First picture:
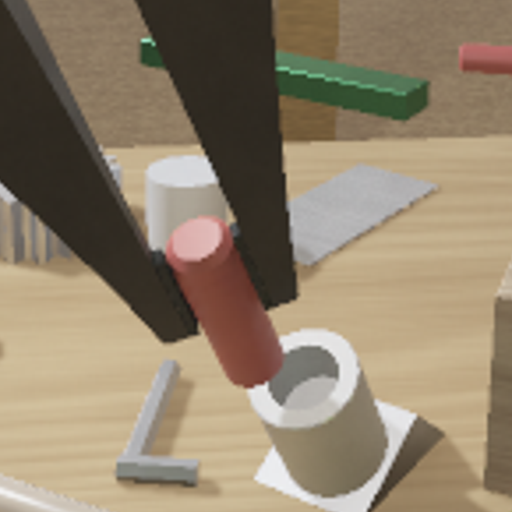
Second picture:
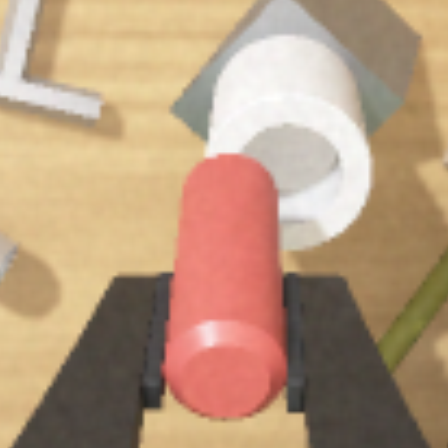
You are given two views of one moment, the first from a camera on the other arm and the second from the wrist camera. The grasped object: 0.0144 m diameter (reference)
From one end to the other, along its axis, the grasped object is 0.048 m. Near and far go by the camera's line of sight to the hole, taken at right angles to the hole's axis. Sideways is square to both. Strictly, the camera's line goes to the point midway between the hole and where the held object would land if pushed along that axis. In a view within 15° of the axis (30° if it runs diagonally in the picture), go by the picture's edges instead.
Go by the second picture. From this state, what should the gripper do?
Tilt the grasped object's rear end 3 deg to the near side, pivoting on its tip. Shift the grasped object 9 mm right and 1 mm to the far side. Then guide it straight in.
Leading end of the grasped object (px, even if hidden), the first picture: (255, 364)
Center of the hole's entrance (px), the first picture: (303, 377)
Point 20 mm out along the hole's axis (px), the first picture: (280, 327)
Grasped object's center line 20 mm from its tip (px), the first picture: (232, 315)
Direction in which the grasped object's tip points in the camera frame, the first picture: [0.21, 0.71, 0.68]
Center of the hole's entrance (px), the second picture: (288, 175)
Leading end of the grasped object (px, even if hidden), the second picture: (230, 191)
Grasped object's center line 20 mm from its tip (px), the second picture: (228, 258)
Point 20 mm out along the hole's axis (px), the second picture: (290, 231)
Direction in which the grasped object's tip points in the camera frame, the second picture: [-0.01, -0.39, 0.92]
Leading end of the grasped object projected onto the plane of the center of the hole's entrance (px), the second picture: (232, 167)
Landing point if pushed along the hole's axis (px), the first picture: (266, 385)

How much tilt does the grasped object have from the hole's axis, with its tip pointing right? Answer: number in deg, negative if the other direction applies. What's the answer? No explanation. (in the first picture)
-1

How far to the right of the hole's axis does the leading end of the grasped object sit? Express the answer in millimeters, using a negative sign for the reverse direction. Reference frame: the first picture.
-9
